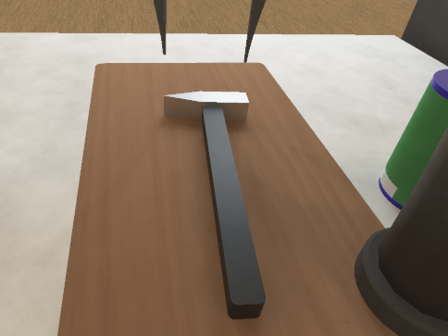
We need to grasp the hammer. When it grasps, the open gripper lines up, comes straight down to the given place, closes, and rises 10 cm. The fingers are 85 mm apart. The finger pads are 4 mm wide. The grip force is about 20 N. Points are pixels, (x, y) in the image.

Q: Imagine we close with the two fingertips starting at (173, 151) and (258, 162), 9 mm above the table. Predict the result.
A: It swings in the fingers, since they grip too far from its center of mass.
